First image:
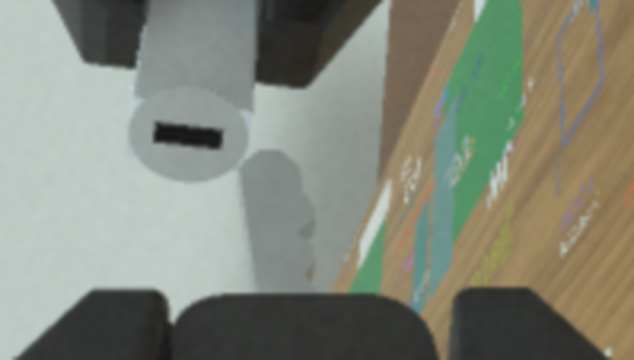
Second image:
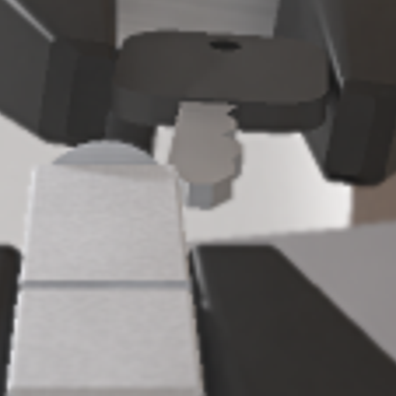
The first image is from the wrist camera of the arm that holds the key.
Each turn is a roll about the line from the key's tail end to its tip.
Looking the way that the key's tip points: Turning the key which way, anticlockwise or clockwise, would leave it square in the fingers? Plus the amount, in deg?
7° anticlockwise
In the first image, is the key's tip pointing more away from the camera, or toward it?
away
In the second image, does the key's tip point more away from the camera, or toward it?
toward
